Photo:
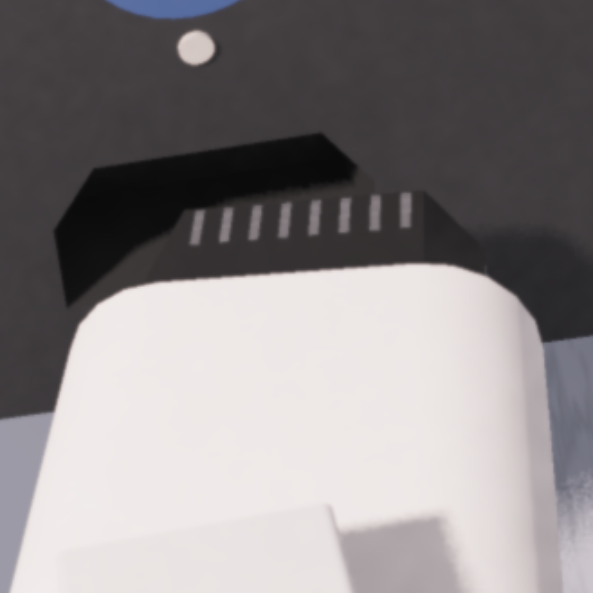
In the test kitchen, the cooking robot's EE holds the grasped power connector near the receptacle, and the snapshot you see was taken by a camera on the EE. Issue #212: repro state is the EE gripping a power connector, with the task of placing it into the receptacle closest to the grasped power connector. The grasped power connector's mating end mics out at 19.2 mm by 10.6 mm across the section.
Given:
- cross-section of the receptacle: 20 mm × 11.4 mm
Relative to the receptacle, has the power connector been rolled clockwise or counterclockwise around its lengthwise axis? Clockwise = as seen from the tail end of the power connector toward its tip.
Counterclockwise
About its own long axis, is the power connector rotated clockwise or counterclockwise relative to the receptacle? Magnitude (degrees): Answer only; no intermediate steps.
Counterclockwise, 4°
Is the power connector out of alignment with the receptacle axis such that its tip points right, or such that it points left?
Right
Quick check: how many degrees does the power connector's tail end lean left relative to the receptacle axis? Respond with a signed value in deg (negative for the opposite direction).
11
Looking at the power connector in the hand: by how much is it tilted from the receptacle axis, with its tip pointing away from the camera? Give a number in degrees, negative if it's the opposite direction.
10
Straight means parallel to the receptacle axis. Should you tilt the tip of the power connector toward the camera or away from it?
toward
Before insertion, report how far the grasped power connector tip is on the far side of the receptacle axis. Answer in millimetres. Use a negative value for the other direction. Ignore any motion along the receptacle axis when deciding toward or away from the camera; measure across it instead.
-1.3
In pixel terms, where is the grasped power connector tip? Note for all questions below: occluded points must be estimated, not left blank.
(313, 274)
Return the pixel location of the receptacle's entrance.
(213, 220)
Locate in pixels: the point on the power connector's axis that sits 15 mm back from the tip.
(300, 433)
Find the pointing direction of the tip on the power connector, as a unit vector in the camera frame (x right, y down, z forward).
[0.24, -0.54, 0.80]
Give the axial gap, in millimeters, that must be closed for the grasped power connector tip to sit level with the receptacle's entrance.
8.4 mm
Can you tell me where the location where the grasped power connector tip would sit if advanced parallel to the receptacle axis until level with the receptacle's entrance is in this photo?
(288, 185)
